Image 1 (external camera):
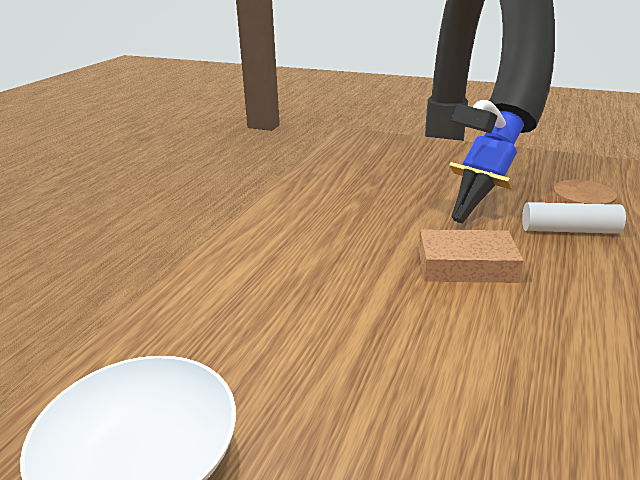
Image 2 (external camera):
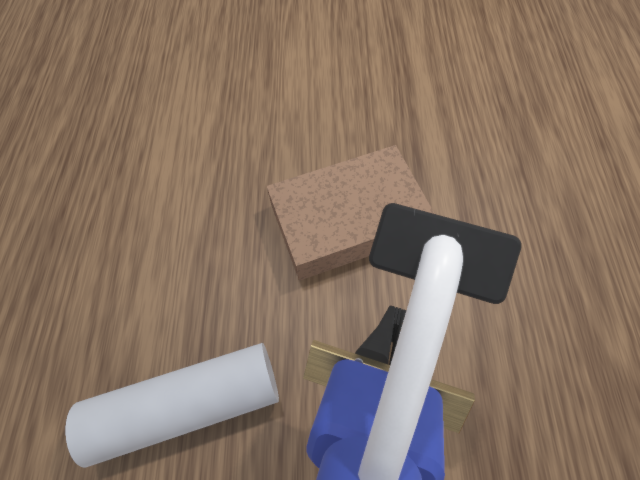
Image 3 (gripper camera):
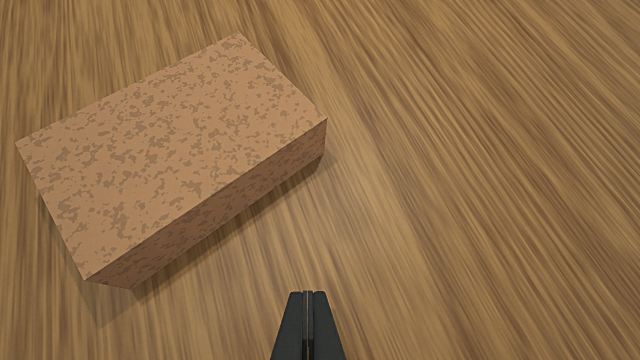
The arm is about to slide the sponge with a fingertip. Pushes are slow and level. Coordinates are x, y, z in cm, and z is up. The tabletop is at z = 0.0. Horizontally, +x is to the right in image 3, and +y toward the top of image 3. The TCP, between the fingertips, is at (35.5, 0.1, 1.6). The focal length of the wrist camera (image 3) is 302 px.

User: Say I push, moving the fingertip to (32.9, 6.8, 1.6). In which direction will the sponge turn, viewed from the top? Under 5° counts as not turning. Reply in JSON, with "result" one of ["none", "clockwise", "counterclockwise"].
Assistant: {"result": "counterclockwise"}

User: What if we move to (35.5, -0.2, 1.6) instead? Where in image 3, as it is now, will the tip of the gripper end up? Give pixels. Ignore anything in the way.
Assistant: (307, 313)
